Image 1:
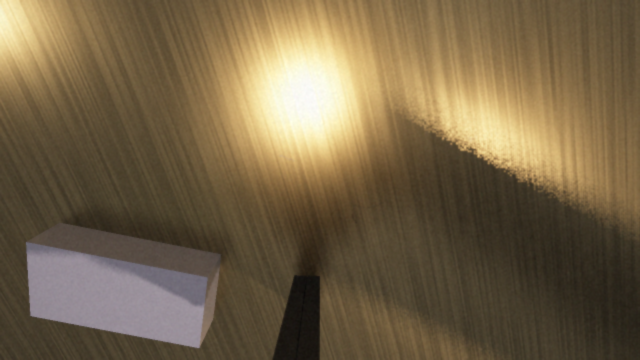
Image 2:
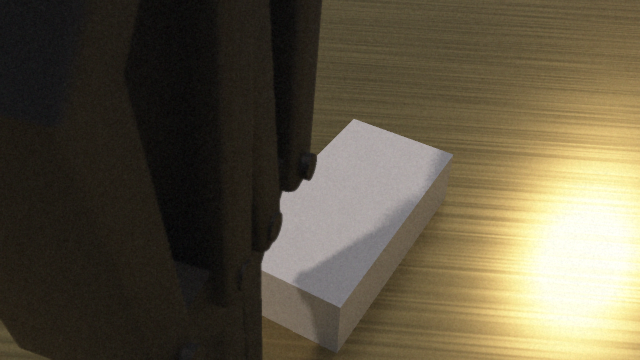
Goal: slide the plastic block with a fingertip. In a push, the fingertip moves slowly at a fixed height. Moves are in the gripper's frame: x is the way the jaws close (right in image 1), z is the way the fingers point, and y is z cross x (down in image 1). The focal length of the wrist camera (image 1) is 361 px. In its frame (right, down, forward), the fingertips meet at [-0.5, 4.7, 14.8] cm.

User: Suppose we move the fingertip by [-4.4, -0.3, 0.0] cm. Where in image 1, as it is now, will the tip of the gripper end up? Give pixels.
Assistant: [201, 285]

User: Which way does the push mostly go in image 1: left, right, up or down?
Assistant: left

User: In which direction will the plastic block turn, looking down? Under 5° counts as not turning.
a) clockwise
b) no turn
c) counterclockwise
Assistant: b
